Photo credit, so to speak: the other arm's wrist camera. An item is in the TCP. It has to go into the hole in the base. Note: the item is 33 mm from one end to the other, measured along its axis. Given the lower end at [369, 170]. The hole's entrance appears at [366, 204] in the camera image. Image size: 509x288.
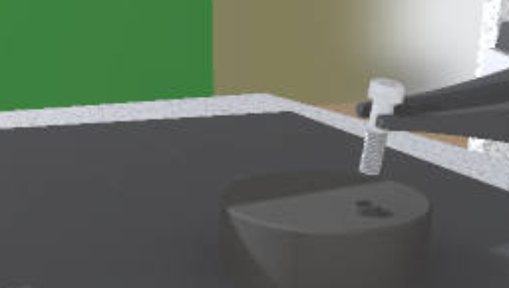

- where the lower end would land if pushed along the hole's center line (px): [367, 203]
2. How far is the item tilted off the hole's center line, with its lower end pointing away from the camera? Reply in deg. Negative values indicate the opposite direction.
+7
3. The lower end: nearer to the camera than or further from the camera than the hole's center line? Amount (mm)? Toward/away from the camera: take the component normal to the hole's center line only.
Unclear from this view: somewhere between 6 mm nearer and 5 mm further. A closer look or another angle would help.
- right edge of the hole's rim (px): [377, 204]
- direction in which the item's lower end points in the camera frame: [-0.18, 0.85, 0.50]
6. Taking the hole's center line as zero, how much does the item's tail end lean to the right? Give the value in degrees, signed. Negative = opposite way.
+8
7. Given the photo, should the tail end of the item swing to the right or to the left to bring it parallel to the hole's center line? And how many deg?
8° left
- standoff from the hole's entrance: 13 mm
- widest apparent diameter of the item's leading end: 21 px
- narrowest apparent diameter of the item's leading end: 7 px
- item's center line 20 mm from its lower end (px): [380, 119]
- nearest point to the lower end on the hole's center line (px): [368, 171]
